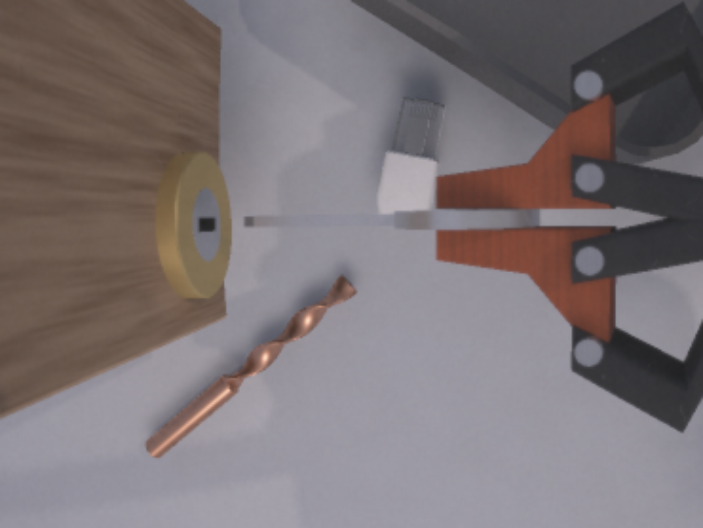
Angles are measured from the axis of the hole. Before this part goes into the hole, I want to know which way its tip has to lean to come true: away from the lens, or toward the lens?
Toward the lens
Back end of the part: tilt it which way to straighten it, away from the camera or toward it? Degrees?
Away from the camera, 2°
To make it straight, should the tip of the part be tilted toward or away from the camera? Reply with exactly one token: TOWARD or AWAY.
TOWARD
